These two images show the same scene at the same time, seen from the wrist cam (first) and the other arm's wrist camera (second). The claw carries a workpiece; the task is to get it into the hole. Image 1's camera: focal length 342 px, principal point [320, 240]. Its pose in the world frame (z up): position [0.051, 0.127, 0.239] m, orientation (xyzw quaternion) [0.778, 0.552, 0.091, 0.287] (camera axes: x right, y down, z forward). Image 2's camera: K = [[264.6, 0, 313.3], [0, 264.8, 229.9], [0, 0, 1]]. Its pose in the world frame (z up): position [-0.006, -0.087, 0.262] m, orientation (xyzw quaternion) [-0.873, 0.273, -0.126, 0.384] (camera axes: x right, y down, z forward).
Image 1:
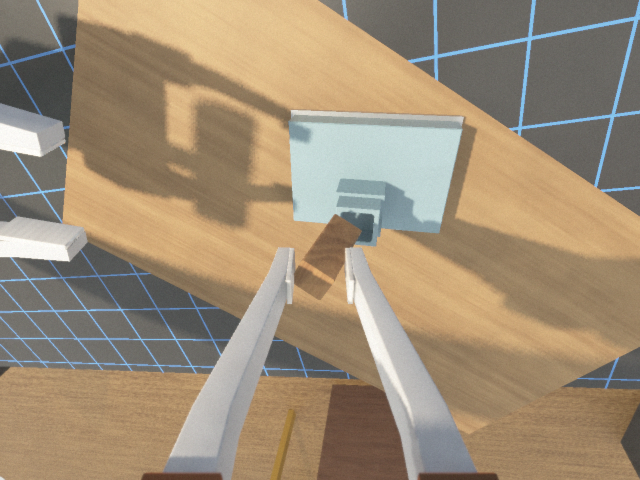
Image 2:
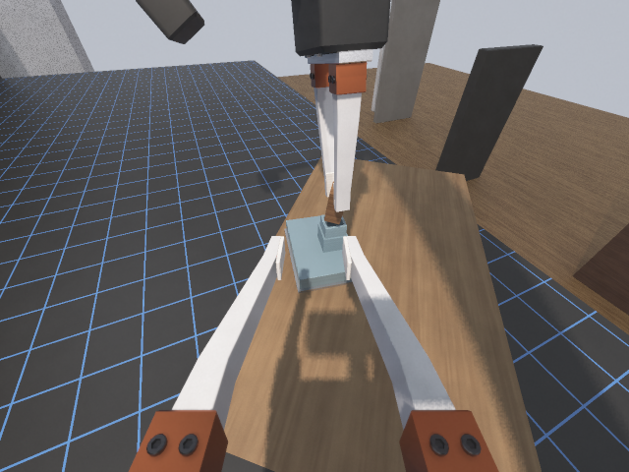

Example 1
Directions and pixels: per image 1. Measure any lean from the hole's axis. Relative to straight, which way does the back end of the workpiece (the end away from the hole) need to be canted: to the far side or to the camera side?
Camera side
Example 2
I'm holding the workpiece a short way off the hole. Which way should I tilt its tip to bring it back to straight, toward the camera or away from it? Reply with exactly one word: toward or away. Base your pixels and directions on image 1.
away
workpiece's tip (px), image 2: [333, 216]
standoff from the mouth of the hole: 11.3 mm
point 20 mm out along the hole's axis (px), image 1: [353, 247]
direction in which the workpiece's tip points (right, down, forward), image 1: [0.38, -0.55, 0.74]
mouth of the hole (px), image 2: [333, 220]
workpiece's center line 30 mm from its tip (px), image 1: [319, 267]
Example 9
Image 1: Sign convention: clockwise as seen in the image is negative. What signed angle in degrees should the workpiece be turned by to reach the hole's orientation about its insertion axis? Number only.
26
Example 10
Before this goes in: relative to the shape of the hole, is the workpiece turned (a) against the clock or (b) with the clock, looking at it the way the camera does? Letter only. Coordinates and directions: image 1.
b
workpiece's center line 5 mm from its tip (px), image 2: [333, 213]
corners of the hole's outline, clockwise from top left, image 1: [340, 211], [374, 214], [371, 242], [339, 239]
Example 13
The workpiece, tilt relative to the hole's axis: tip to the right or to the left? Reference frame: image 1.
right
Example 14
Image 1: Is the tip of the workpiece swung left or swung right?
It's swung right.
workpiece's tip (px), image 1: [341, 232]
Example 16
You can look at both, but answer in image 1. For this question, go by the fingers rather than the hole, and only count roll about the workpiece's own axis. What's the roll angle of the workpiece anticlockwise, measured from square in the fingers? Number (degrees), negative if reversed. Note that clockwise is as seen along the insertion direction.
-25
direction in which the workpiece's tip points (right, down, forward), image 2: [-0.10, 0.59, 0.80]
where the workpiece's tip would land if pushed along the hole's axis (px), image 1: [344, 221]
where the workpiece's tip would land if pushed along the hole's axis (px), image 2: [332, 224]
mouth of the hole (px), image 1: [356, 227]
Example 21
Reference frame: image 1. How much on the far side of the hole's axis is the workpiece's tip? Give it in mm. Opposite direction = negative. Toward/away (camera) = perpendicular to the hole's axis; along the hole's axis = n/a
-2.1
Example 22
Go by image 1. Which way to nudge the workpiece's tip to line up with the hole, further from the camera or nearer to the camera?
further
